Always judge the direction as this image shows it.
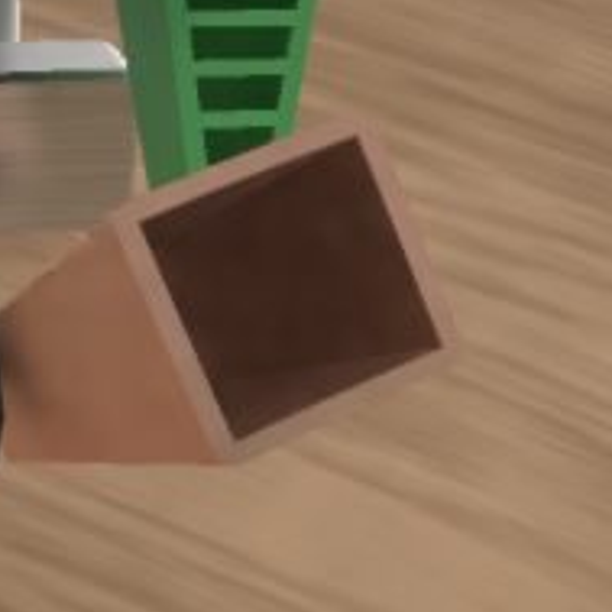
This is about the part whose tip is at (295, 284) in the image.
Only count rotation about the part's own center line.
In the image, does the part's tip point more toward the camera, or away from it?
Toward
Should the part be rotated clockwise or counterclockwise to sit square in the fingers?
Clockwise
